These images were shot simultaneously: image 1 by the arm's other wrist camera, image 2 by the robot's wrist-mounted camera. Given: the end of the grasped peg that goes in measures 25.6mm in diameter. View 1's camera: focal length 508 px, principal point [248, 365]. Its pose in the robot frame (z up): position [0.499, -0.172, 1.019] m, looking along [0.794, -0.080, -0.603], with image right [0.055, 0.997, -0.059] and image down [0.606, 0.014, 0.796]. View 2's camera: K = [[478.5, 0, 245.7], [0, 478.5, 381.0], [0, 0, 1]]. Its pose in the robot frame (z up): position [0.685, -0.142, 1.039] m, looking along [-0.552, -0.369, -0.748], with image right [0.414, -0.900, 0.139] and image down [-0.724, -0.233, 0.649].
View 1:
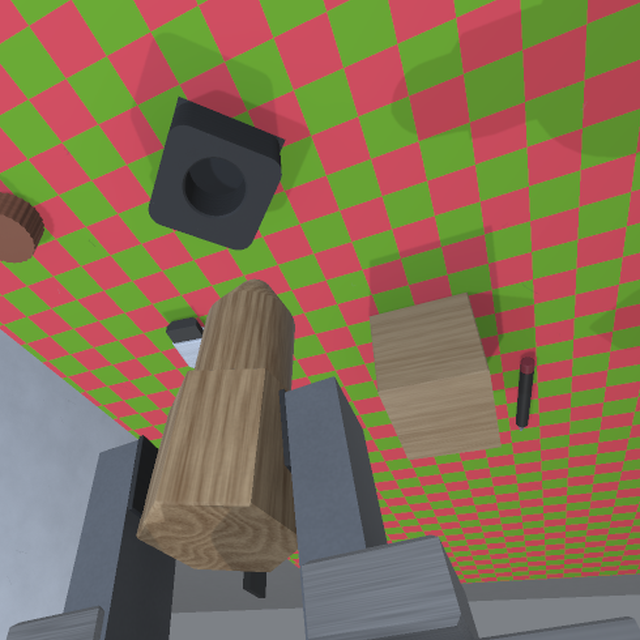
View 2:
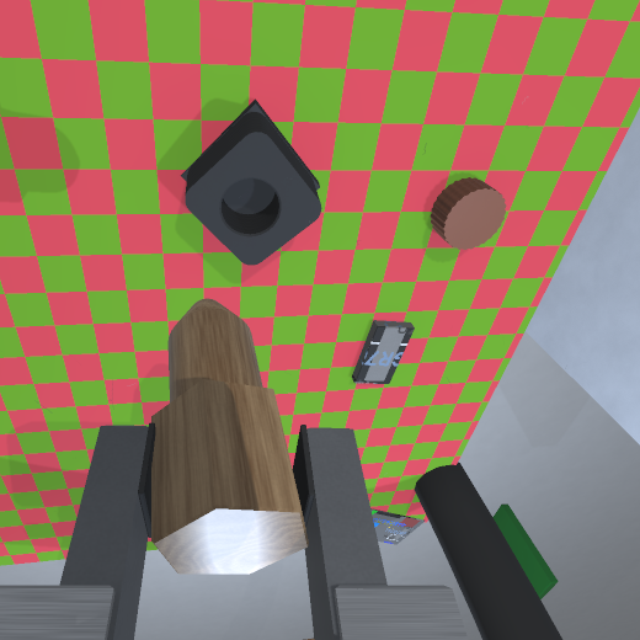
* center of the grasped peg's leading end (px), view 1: [255, 292]
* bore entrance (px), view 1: [214, 189]
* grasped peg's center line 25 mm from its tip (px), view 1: [246, 350]
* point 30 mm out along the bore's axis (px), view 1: [210, 226]
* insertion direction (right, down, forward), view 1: [0.01, -0.72, 0.70]
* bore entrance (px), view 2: [250, 208]
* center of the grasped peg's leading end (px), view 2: [206, 311]
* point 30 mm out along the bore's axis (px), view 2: [253, 243]
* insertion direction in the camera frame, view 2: [-0.04, -0.72, 0.70]
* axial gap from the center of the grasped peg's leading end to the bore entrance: 78.0 mm
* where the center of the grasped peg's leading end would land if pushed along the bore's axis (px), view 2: [209, 202]
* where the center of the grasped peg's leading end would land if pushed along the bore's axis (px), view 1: [256, 176]
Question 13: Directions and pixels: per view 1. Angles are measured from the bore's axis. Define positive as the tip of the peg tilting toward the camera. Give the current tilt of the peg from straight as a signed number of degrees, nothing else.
2
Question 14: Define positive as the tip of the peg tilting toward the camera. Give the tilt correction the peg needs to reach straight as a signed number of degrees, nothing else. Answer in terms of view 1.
-2
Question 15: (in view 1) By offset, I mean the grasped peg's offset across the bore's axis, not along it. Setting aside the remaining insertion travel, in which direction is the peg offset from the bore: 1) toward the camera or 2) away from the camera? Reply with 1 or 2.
1
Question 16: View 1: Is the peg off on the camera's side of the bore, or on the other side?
the camera's side
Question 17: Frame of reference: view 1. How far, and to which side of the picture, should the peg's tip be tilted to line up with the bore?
5° to the left
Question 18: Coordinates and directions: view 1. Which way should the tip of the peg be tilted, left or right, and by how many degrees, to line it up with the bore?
Left, 5 degrees
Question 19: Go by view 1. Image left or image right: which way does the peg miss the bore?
Image right
